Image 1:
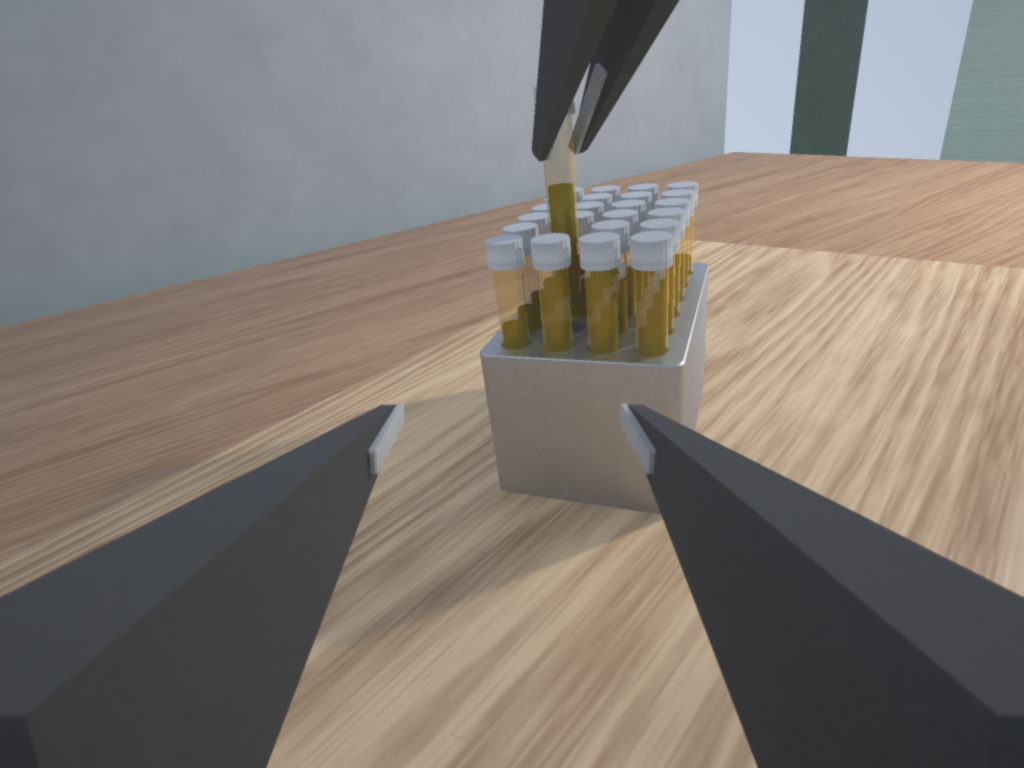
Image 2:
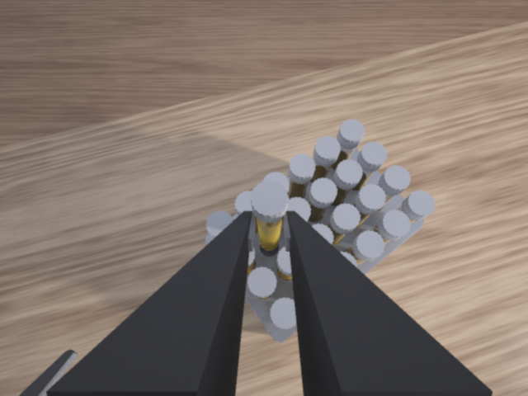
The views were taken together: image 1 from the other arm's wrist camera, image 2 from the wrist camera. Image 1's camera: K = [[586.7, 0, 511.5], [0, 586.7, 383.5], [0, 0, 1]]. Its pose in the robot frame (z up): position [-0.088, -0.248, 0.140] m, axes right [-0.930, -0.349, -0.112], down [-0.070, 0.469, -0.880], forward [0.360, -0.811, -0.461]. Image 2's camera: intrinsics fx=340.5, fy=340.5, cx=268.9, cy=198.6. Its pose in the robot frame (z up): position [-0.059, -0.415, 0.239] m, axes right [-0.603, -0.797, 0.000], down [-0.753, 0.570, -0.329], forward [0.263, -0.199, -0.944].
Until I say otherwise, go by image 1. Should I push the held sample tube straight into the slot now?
Yes. It's lined up and straight, so slide it straight in.
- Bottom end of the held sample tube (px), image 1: [568, 292]
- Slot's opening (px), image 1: [571, 327]
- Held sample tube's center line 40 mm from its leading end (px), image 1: [559, 173]
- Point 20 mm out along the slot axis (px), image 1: [567, 273]
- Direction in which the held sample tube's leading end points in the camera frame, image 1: [0.11, 0.88, 0.46]
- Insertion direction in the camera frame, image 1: [0.11, 0.88, 0.46]
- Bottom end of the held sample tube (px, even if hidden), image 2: [269, 241]
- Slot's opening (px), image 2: [269, 246]
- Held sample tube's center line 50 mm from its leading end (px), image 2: [269, 211]
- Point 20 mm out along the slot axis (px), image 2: [269, 238]
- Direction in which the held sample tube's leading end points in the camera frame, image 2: [0.00, 0.33, 0.94]
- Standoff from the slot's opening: 13 mm
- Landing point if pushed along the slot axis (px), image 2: [269, 246]
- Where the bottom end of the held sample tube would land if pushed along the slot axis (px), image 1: [570, 327]
